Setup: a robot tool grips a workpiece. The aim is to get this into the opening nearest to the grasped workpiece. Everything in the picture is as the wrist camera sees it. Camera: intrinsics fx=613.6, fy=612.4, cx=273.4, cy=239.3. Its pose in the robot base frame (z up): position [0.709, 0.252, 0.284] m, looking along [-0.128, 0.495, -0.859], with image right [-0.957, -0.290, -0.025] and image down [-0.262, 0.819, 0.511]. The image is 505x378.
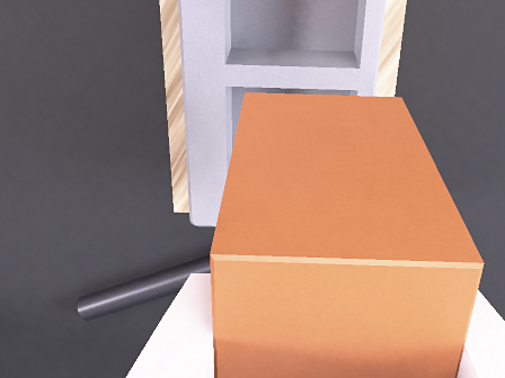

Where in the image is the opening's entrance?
(289, 150)
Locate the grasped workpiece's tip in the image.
(318, 165)
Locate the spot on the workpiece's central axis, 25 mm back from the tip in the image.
(322, 205)
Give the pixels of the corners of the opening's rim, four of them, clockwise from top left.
(225, 86), (357, 90), (346, 207), (227, 203)
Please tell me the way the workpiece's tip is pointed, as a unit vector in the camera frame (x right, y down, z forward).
[0.02, -0.51, 0.86]
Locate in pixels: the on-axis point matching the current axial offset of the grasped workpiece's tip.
(288, 193)
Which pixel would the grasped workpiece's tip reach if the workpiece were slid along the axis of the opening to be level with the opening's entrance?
(314, 125)
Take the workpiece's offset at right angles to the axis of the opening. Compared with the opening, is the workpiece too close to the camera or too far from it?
Too close
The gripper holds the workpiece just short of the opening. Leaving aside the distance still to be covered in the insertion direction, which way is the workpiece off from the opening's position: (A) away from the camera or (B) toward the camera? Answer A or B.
B
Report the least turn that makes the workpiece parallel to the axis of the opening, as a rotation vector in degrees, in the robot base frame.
[0, 0, 0]
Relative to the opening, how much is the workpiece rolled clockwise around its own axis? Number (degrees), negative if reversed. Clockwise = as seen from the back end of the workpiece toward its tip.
0
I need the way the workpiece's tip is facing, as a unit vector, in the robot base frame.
[0.00, 0.00, -1.00]
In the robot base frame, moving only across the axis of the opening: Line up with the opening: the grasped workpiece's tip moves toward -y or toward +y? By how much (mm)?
11.1 mm +y
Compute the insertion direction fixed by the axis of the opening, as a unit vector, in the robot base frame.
[0.00, 0.00, -1.00]
